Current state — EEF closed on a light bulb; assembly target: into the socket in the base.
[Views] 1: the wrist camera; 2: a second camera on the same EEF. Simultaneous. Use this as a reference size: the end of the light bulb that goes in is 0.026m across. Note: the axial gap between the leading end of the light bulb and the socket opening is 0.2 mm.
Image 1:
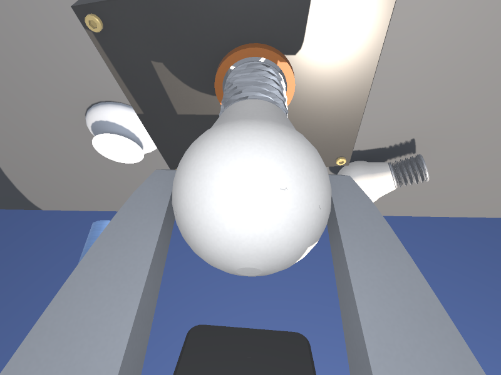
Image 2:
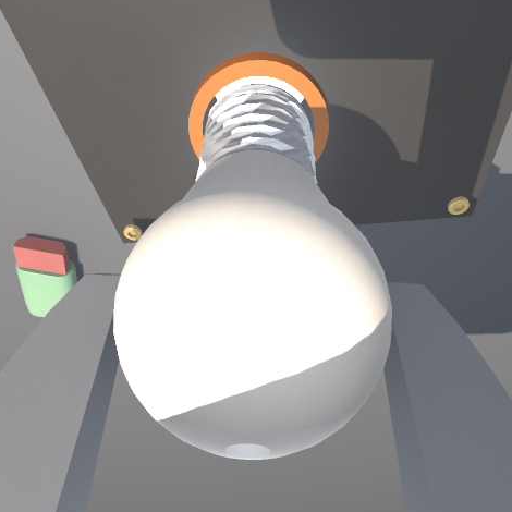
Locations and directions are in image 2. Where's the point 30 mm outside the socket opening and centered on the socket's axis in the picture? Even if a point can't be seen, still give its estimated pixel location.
(255, 218)
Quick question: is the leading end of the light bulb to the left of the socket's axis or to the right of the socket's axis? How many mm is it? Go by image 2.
Left, 0.1 mm
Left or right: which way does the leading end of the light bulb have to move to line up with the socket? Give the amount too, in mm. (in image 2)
Right, 0.1 mm
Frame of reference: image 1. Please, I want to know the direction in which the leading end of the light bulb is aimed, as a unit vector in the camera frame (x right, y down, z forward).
[0.04, -0.81, 0.59]
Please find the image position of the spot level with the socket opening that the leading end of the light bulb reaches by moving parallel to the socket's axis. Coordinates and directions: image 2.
(257, 133)
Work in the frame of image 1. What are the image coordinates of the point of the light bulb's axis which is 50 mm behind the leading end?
(251, 184)
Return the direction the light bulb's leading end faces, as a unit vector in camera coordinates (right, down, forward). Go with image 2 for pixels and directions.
[0.04, -0.81, 0.59]
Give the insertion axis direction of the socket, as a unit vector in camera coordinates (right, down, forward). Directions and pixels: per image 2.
[0.04, -0.81, 0.59]
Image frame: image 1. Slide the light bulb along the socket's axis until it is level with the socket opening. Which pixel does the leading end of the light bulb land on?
(254, 89)
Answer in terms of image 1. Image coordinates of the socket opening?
(254, 89)
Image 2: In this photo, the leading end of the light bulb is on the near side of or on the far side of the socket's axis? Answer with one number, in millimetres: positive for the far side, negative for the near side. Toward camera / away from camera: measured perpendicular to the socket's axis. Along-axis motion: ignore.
+0.1
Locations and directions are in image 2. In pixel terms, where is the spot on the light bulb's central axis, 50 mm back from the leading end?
(252, 298)
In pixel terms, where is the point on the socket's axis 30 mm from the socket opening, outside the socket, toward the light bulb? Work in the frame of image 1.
(253, 138)
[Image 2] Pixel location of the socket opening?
(258, 133)
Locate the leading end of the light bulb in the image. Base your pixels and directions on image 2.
(257, 134)
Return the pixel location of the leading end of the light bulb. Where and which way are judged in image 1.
(254, 89)
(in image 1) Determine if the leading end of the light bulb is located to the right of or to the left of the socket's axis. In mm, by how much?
Right, 0.1 mm
